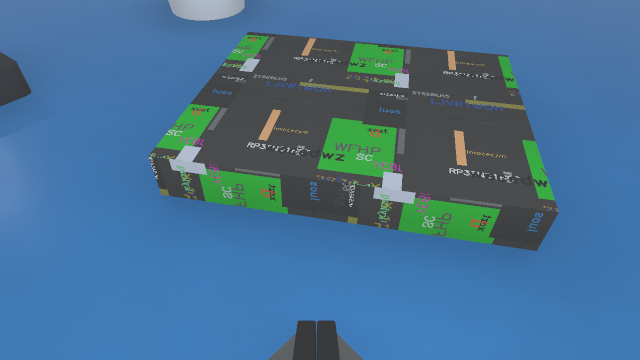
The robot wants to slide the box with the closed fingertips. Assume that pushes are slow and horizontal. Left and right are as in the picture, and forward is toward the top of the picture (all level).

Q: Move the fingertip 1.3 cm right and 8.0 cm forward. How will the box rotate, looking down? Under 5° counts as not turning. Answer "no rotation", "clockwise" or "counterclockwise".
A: no rotation

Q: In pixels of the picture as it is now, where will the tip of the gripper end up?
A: (346, 170)

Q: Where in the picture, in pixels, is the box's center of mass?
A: (358, 115)
